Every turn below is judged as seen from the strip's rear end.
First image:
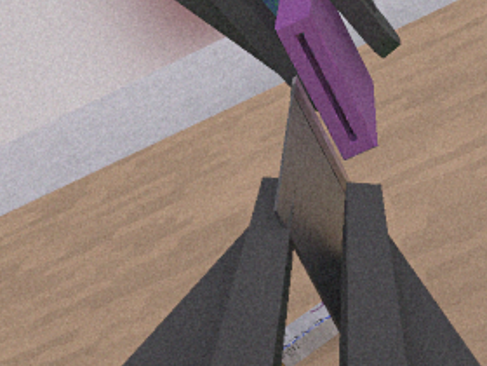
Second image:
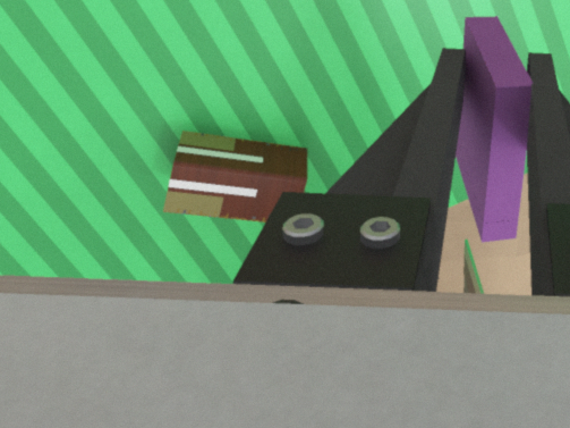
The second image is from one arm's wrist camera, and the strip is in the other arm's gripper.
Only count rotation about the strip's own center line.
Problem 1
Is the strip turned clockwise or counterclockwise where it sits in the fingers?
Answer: Counterclockwise
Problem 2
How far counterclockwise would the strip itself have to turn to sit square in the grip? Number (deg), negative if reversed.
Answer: -29
